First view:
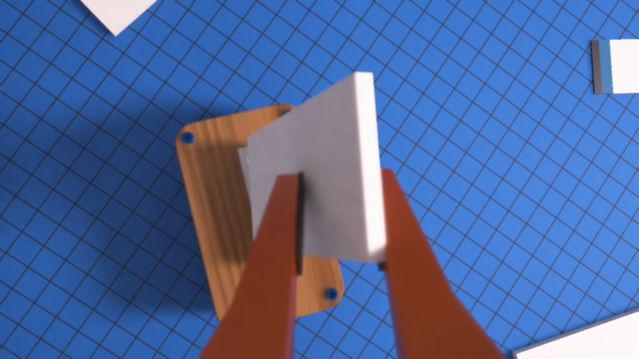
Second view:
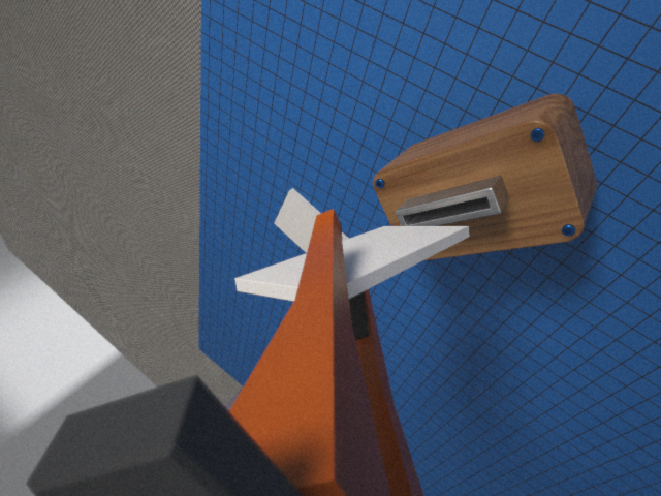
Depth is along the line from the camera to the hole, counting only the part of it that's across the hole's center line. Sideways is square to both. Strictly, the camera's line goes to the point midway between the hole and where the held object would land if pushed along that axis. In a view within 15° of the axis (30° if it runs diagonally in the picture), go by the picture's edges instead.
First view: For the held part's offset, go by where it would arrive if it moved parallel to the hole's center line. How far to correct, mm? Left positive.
-3.6 mm
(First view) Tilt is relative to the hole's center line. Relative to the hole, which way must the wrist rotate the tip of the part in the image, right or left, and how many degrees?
Right, 17 degrees
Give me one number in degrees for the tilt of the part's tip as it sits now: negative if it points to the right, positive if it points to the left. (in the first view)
+17°
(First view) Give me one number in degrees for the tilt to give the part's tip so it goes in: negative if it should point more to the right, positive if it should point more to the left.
-17°
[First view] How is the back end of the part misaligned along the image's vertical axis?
Tilted up
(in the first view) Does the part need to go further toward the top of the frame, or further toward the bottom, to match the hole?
Further toward the bottom
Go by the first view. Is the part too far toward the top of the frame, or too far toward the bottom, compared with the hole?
Too far toward the top
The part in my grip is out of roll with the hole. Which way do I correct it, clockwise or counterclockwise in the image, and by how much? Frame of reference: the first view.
Counterclockwise, by 10°.
